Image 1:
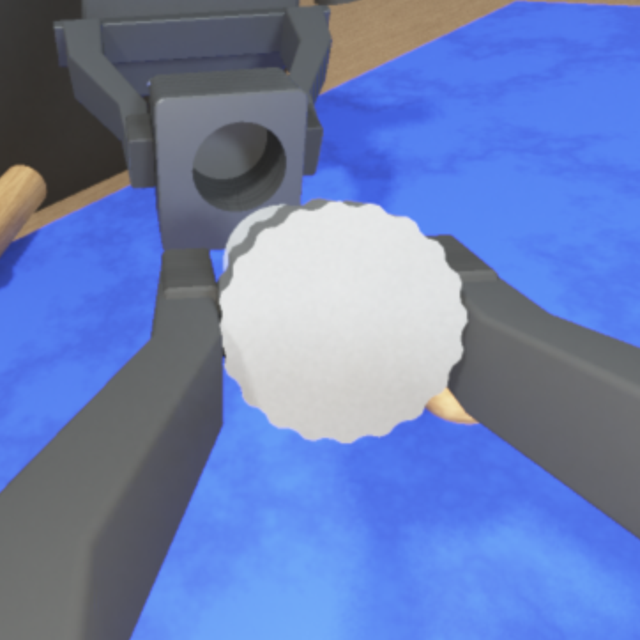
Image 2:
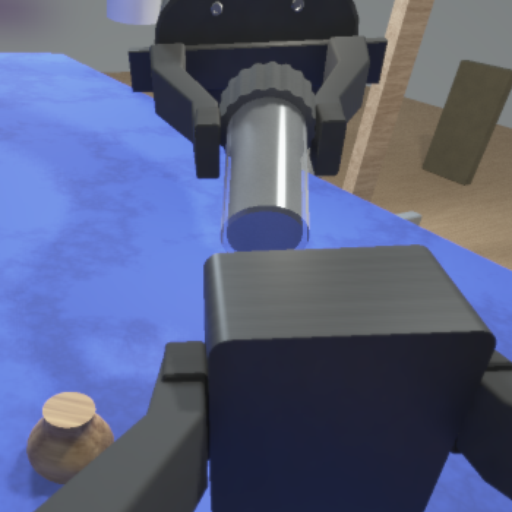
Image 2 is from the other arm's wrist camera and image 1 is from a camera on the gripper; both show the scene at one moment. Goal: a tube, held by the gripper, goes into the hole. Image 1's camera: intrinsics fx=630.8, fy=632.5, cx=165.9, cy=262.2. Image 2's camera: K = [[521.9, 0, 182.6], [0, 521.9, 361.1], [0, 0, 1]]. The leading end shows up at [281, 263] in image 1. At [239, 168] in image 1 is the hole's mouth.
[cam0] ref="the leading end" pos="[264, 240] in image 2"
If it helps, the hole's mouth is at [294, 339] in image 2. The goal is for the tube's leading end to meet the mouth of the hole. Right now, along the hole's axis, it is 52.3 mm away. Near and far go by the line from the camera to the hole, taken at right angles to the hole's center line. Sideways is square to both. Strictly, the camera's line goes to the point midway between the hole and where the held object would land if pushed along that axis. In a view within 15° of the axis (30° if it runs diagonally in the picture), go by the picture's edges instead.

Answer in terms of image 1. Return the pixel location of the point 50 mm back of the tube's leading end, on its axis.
[325, 309]

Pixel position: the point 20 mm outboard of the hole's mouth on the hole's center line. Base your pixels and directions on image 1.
[252, 195]

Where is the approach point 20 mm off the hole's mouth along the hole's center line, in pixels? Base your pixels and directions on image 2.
[281, 290]

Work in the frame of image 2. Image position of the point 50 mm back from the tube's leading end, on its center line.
[266, 127]

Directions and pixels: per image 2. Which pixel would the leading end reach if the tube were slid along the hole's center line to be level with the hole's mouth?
[292, 349]

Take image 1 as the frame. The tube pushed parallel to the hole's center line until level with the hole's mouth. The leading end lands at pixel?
[240, 176]

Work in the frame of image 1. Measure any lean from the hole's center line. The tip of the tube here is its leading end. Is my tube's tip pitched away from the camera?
Yes.

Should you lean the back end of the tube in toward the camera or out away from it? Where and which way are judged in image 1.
away

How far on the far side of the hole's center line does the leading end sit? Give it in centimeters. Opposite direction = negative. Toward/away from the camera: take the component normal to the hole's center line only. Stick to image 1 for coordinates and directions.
0.25

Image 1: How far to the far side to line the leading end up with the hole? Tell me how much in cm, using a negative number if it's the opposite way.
-0.25

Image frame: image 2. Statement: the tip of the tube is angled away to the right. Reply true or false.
false
